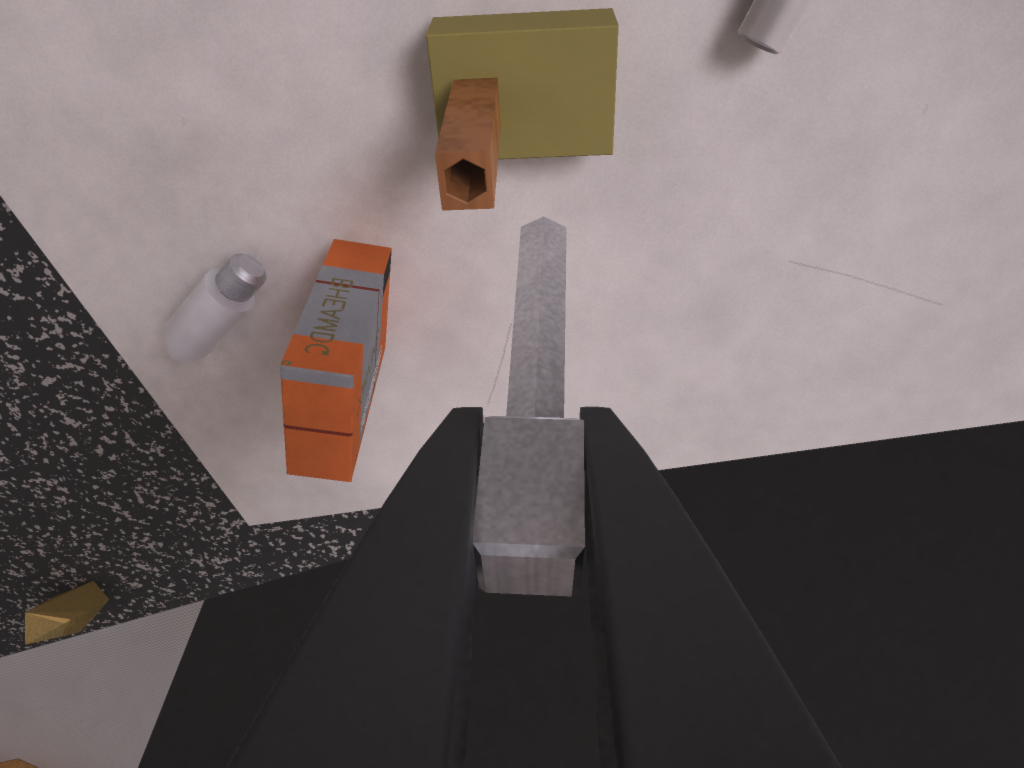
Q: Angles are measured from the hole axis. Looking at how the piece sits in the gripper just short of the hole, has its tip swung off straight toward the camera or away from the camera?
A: Its tip has swung 10° toward the camera.
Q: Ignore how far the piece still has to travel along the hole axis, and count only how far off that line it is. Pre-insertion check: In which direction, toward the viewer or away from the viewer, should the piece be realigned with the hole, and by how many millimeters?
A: Away from the viewer, 10 mm
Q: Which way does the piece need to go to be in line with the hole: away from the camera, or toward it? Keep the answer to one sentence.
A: It needs to go away from the camera.
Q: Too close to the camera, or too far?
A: Too close.
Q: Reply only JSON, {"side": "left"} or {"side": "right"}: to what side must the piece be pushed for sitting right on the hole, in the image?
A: {"side": "left"}
